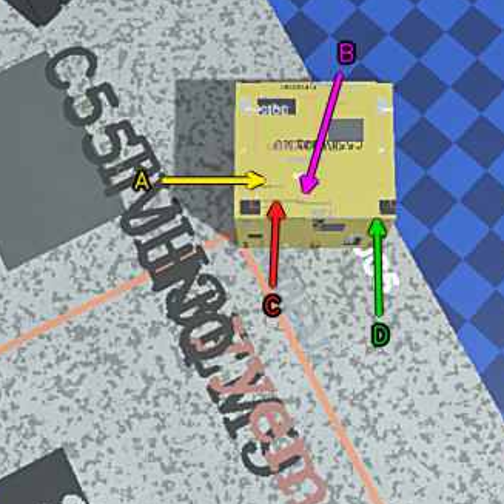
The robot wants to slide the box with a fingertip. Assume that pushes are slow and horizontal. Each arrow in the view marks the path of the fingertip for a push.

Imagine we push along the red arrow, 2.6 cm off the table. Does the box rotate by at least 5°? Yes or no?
Yes
